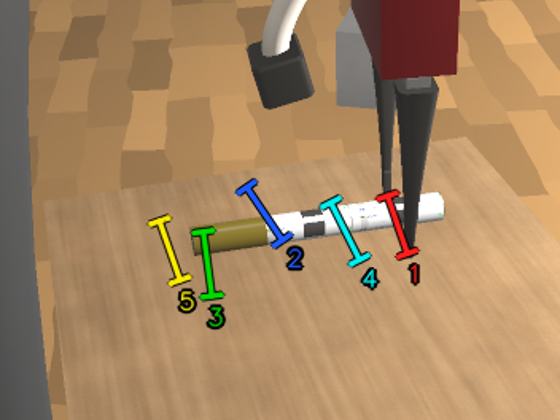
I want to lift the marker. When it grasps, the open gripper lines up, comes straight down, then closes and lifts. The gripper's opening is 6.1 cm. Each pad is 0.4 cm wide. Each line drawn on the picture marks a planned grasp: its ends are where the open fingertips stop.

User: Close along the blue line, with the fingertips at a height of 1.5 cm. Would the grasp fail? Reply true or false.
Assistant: true
